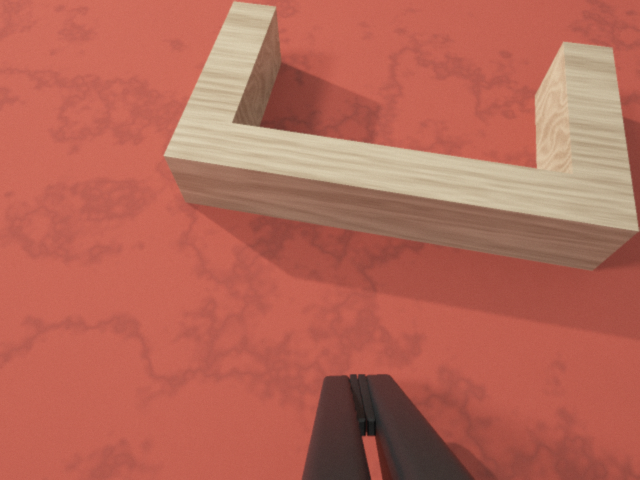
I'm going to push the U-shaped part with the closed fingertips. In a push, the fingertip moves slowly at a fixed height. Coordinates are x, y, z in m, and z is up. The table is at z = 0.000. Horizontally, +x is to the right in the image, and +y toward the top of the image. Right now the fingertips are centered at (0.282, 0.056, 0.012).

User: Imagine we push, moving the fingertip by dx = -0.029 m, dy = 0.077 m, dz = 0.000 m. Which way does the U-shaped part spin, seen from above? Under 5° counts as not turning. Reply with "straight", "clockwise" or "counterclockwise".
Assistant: clockwise
